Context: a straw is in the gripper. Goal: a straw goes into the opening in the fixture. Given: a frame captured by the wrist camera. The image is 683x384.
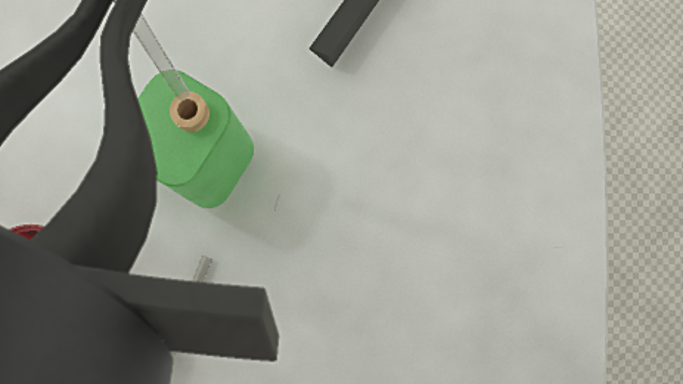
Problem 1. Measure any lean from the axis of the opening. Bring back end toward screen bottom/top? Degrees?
Toward screen bottom, 3.7°
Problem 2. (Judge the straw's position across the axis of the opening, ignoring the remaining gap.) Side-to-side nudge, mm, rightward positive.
-3 mm
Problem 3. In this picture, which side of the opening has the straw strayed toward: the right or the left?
It has strayed toward the right.
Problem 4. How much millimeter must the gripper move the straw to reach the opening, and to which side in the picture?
3 mm to the left
